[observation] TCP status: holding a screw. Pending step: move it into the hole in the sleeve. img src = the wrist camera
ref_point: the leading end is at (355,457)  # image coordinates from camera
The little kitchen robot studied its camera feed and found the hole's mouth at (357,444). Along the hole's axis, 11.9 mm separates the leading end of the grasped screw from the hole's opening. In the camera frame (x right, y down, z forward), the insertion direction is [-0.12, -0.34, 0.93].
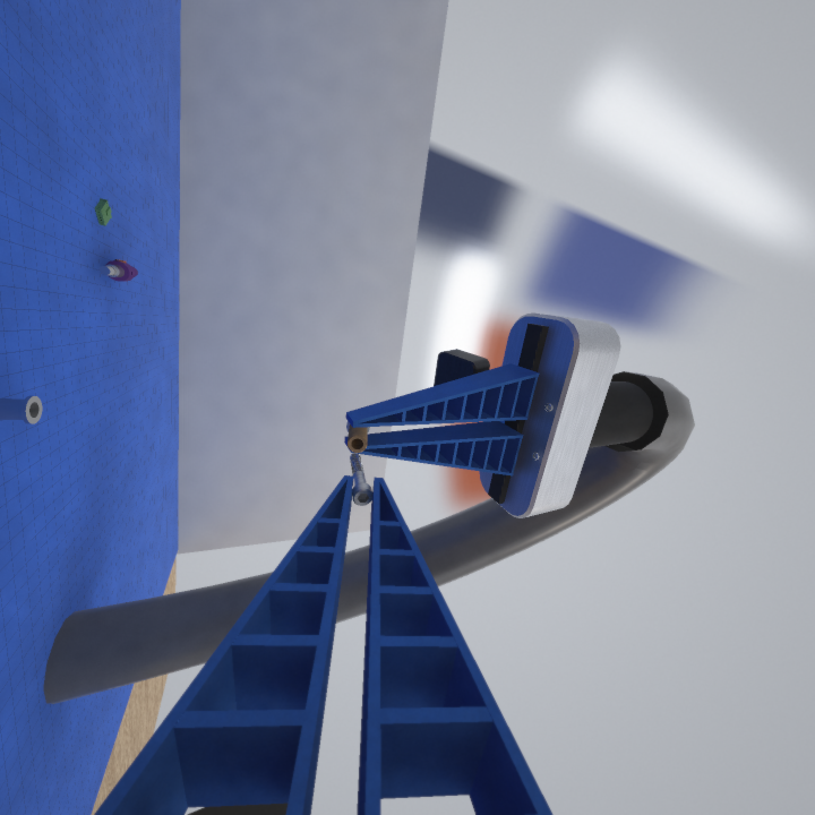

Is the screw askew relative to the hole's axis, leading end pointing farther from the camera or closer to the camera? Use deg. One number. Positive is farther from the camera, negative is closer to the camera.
-1
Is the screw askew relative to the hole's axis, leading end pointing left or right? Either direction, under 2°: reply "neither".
left
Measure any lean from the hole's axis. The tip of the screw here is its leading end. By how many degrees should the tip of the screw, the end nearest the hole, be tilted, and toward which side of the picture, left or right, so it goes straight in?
7° to the right
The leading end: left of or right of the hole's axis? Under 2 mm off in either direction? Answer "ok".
ok
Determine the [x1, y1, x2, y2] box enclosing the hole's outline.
[351, 438, 363, 449]
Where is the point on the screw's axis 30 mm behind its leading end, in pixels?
(362,495)
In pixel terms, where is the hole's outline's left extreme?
(351,443)
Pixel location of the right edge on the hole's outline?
(363,444)
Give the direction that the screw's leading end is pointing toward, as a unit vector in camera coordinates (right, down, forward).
[-0.24, -0.35, 0.90]
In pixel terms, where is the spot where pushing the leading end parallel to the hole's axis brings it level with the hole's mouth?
(355,445)
